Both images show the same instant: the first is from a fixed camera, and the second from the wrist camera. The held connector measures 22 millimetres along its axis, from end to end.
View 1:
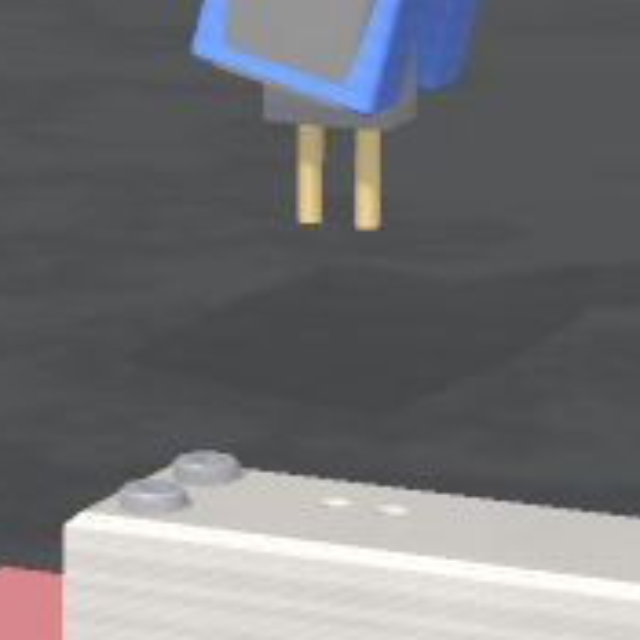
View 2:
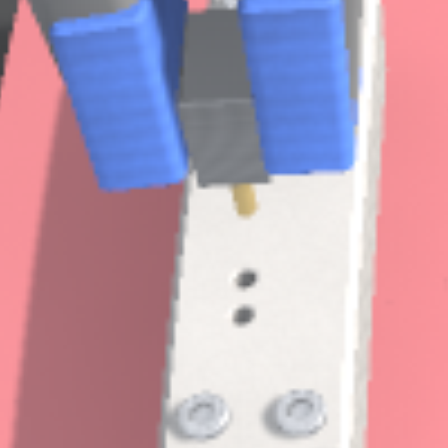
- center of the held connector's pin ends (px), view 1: (338, 223)
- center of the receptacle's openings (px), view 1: (362, 507)
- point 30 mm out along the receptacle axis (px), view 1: (373, 154)
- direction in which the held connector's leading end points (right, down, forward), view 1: [-0.02, 0.99, 0.12]
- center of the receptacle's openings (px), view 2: (242, 296)
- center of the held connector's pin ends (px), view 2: (247, 187)
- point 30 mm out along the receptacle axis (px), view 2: (195, 152)
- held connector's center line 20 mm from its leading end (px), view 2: (222, 67)
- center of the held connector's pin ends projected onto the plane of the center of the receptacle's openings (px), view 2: (279, 303)
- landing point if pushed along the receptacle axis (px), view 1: (330, 517)

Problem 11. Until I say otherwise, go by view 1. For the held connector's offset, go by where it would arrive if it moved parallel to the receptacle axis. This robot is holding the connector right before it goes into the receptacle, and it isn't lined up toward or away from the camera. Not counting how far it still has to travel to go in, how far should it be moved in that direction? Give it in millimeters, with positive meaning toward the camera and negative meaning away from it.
-3.4 mm

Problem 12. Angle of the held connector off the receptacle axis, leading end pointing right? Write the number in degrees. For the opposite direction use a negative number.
1

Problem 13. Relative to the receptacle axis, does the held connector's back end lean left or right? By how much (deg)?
left, 1°

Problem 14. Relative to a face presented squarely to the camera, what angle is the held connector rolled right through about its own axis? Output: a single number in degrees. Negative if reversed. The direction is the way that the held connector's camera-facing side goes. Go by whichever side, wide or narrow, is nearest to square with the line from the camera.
-22

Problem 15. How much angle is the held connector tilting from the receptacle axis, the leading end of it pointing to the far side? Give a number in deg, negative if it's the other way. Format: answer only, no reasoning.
2
